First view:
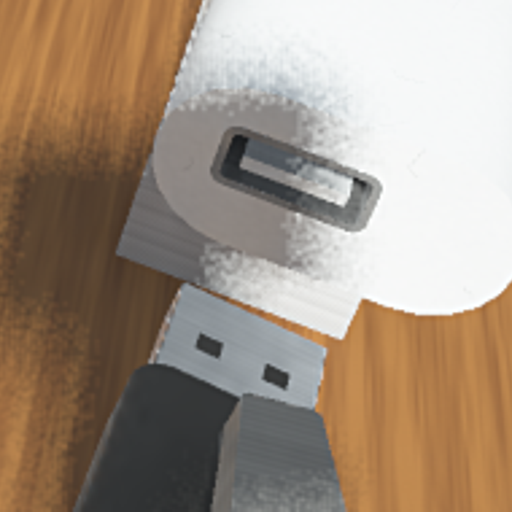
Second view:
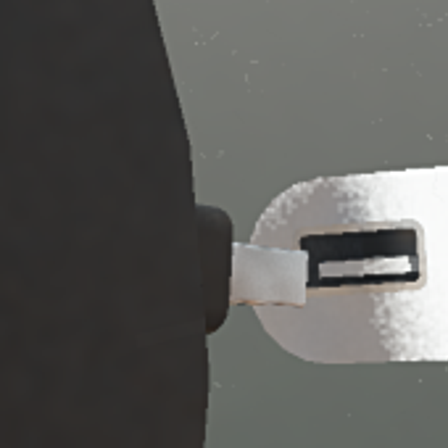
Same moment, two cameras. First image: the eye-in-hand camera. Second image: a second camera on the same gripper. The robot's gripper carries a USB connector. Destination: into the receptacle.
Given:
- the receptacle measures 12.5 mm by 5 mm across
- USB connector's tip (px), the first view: (245, 334)
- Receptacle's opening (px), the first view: (295, 179)
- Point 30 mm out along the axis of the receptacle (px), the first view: (220, 451)
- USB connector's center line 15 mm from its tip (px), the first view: (205, 472)
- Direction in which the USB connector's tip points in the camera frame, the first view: [0.20, -0.37, 0.91]
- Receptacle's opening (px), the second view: (358, 258)
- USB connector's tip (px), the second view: (246, 277)
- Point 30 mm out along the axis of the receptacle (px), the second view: (165, 279)
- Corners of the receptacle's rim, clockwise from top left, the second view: (299, 235), (416, 226), (420, 281), (302, 288)
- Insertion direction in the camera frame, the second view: [0.37, 0.02, 0.93]
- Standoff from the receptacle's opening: 18.2 mm
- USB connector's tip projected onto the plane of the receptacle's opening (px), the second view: (354, 265)
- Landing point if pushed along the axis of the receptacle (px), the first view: (288, 183)
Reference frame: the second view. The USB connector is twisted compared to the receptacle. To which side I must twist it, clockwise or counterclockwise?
Counterclockwise
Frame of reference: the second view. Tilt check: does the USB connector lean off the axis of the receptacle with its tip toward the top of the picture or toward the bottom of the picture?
Down
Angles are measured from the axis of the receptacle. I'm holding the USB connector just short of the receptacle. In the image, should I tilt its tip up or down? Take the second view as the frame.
Up
